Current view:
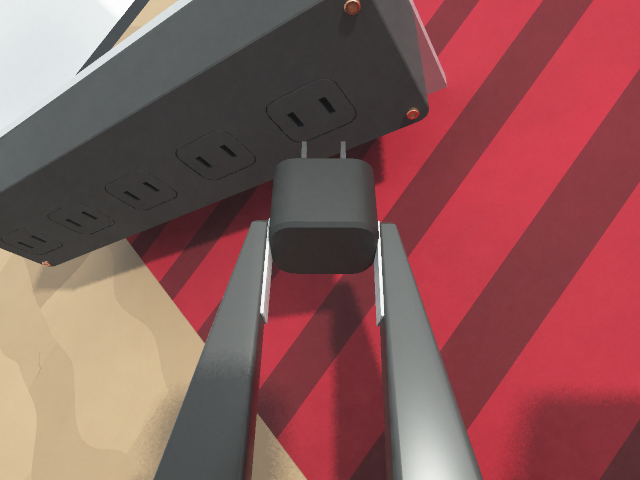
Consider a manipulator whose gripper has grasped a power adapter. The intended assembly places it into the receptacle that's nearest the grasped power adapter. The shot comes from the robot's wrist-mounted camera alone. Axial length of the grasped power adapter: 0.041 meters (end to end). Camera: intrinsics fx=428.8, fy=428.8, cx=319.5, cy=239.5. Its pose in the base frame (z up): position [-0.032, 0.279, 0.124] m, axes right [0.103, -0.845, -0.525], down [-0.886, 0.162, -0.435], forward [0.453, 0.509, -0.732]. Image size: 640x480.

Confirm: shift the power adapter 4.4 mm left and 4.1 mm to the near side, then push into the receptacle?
No. Swing the power adapter's rear end 4° to the far side, pivoting on its tip. Turn it 32° counterclockwise, as seen from its rear end. Then make that move, and guide it straight in.
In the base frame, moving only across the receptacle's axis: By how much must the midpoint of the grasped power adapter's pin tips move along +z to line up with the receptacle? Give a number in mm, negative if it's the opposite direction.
5.8
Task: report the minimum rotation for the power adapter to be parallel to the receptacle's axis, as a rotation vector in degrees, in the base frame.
[0, -3, -2]
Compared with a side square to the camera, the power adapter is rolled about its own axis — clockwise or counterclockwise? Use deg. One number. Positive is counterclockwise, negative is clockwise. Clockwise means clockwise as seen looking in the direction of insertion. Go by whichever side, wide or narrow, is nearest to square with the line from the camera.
-1
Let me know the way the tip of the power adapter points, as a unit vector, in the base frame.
[0.99, 0.15, -0.05]
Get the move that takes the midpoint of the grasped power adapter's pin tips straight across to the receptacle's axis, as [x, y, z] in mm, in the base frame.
[-0.2, 1.5, 5.8]
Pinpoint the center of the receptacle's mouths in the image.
(311, 113)
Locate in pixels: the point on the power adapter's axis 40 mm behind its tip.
(323, 248)
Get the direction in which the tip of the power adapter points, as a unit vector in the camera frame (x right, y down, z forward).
[0.00, -0.83, 0.56]
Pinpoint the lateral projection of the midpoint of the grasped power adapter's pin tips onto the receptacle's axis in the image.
(310, 138)
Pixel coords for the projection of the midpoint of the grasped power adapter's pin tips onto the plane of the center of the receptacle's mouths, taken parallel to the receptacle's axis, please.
(323, 122)
